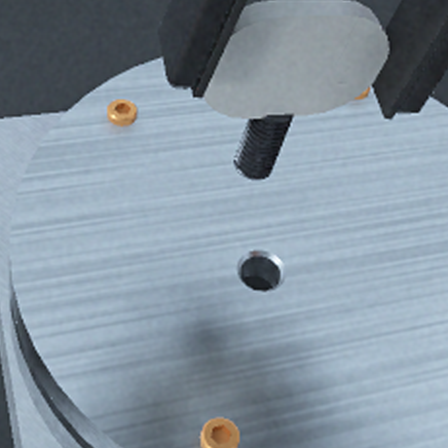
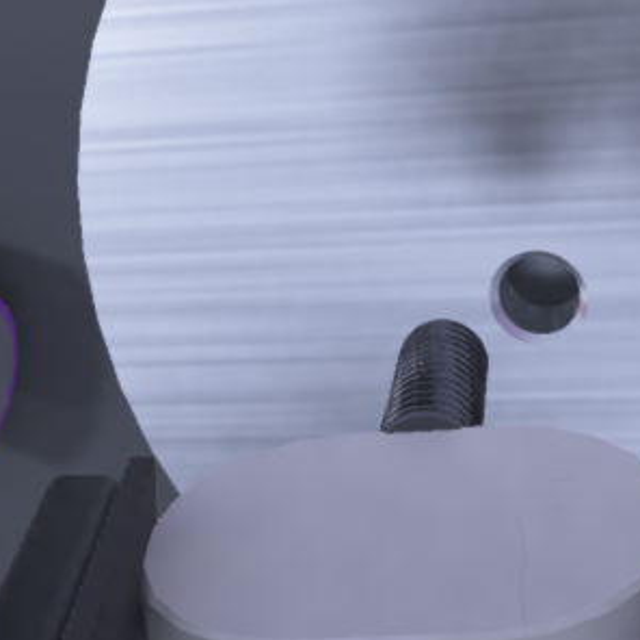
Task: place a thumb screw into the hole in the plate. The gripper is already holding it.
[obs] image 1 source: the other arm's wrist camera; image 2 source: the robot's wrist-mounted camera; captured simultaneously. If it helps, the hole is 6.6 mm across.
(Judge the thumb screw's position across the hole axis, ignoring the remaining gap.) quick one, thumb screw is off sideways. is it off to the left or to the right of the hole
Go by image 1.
to the left

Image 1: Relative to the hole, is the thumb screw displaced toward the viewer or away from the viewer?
Away from the viewer

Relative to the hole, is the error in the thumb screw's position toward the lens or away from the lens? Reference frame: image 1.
Away from the lens

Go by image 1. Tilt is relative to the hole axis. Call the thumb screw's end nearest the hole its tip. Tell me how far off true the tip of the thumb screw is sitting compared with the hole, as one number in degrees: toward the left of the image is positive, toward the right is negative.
4.3°

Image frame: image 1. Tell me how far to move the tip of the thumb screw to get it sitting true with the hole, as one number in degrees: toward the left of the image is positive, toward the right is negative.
-4.3°

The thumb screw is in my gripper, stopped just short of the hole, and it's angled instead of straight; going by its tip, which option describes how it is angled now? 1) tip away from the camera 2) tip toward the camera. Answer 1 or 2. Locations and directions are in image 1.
2

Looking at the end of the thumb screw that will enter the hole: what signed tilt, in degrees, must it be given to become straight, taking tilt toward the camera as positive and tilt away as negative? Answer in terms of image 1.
-1.9°

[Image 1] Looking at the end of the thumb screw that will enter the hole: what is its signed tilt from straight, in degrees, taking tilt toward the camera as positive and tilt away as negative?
1.9°
